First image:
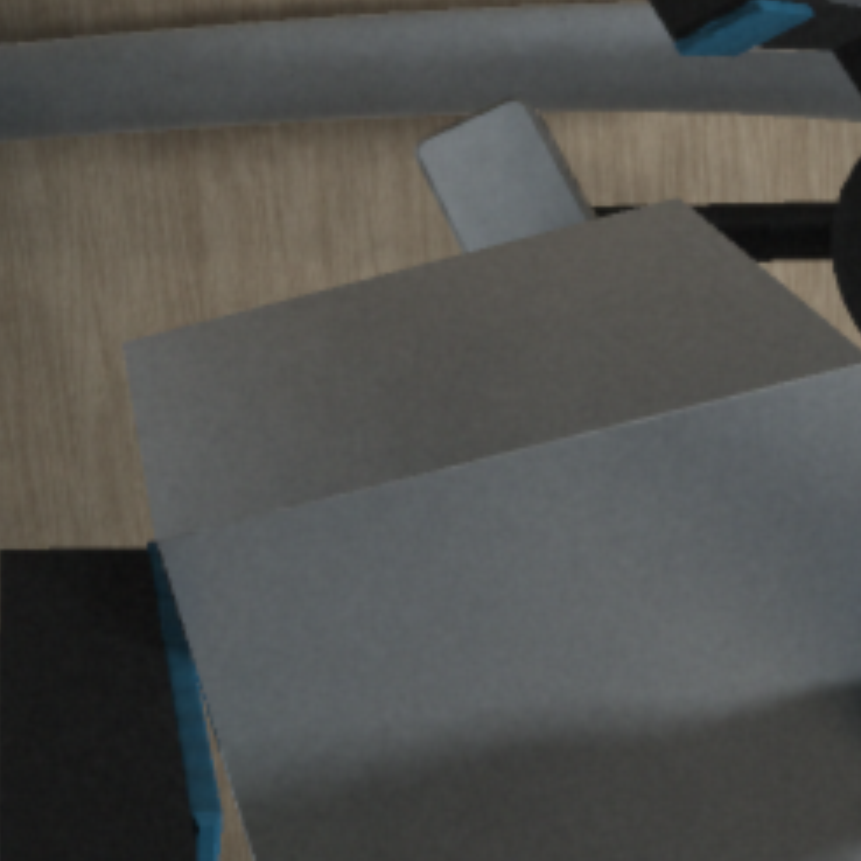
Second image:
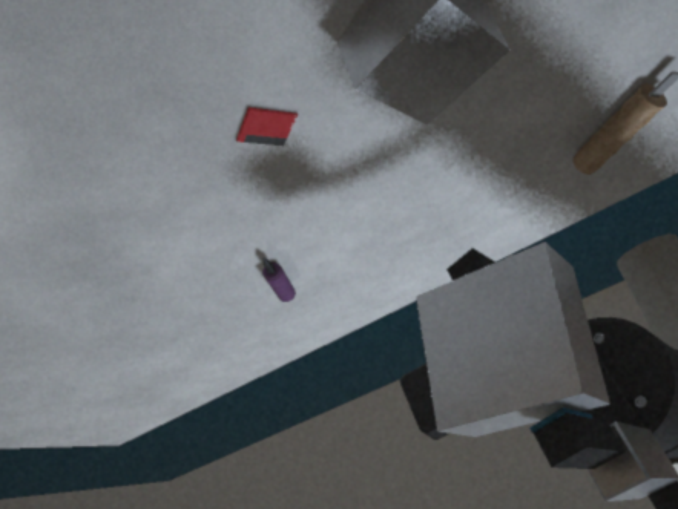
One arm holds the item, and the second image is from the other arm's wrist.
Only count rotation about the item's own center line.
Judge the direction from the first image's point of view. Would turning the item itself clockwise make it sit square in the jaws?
Yes
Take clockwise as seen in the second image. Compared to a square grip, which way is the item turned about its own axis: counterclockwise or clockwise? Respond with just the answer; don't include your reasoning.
Clockwise
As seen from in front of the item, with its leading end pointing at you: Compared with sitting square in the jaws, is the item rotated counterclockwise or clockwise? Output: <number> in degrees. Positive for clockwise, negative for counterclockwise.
16.6
